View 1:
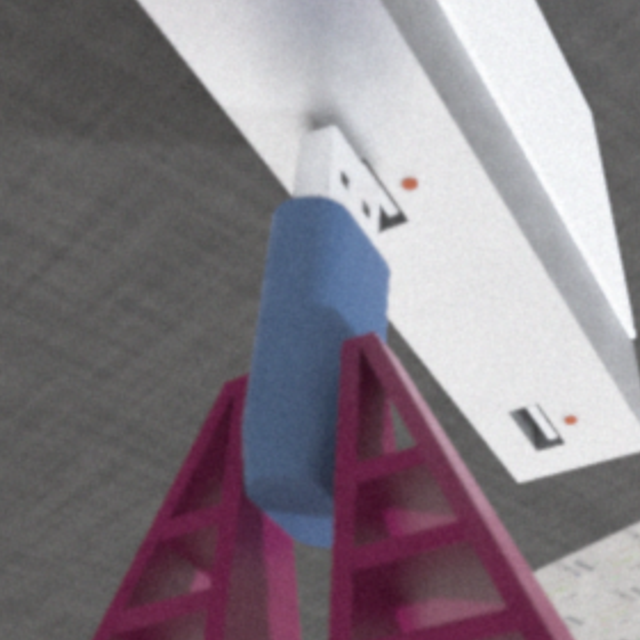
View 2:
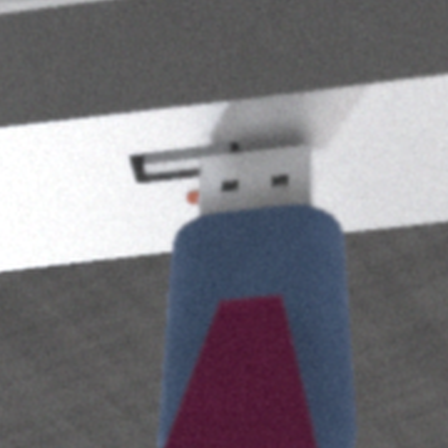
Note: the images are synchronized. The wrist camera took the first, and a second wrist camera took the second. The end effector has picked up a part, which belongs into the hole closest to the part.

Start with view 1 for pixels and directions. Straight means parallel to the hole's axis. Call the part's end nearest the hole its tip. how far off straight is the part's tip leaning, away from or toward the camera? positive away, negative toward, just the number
-2°
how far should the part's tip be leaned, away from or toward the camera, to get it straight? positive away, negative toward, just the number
+2°
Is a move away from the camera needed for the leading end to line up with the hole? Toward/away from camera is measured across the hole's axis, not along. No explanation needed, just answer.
Yes
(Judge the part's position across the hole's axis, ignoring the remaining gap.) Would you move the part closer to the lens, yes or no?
No
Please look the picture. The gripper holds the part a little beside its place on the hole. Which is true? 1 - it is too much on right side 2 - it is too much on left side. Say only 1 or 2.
2
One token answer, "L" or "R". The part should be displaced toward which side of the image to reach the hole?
R
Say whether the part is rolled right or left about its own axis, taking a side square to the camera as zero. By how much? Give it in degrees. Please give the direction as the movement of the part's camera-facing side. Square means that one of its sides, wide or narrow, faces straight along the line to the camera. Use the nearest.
Left, 31°
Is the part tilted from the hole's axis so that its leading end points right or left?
Right
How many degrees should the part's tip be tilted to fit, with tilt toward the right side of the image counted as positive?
-5°
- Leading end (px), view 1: (341, 163)
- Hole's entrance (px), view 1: (370, 197)
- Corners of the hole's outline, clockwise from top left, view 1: (328, 171), (365, 157), (410, 221), (375, 234)
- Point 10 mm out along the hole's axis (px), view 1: (372, 259)
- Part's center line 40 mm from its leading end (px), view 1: (309, 467)
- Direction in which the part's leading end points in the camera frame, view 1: [0.11, -0.80, 0.59]
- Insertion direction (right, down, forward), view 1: [0.02, -0.78, 0.63]
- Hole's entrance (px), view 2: (186, 163)
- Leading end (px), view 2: (258, 166)
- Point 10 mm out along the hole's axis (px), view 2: (183, 229)
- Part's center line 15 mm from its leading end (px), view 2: (257, 258)
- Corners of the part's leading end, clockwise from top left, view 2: (200, 155), (310, 143), (315, 176), (206, 188)
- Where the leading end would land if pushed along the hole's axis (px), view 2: (257, 156)
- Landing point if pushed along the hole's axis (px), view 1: (341, 154)
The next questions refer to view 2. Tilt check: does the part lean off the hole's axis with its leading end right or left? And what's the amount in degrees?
Right, 1°
